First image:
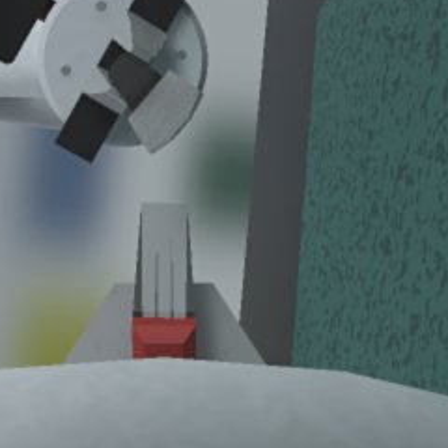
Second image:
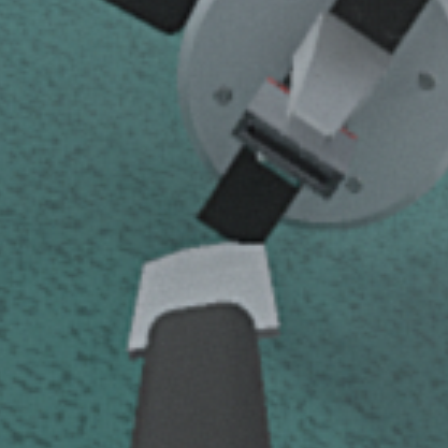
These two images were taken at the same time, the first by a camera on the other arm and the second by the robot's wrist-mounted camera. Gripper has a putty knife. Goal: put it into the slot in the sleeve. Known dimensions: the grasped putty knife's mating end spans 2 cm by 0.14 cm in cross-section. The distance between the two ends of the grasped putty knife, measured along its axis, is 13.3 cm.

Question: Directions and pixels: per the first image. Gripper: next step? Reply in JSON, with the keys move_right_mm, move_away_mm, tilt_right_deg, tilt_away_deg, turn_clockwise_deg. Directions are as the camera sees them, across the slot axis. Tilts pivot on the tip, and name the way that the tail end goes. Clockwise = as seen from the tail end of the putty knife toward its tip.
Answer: {"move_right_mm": -4.2, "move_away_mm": 5.3, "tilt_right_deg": 9, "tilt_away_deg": -5, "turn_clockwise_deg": 42}

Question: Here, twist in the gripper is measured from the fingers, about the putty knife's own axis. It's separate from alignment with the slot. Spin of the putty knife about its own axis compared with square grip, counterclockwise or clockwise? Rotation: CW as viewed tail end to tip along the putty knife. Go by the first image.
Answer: counterclockwise

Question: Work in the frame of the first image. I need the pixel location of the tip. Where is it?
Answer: (180, 128)

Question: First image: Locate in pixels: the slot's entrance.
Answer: (164, 275)

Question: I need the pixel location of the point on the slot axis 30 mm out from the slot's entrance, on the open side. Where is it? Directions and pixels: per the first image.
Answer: (164, 208)

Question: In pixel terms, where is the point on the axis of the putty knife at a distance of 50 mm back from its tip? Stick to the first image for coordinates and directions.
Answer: (153, 99)

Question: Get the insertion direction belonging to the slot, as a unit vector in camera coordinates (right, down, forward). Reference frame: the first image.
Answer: [0.00, 0.40, -0.92]

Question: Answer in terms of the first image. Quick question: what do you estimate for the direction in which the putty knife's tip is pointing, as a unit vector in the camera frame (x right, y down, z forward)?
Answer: [0.15, 0.30, -0.94]

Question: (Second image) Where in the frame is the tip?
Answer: (205, 248)

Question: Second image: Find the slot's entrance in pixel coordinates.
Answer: (287, 156)

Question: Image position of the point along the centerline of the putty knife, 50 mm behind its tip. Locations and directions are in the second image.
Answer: (204, 327)

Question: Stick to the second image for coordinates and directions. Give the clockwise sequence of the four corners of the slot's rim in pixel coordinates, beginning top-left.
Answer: (250, 124), (330, 178), (324, 187), (244, 133)

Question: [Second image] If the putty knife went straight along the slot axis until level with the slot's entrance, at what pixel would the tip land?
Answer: (256, 157)

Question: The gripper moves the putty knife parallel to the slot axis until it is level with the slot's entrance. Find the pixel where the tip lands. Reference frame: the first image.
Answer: (188, 245)

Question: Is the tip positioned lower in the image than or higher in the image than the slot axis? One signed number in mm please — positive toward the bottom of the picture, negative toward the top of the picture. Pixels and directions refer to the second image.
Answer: 0.5
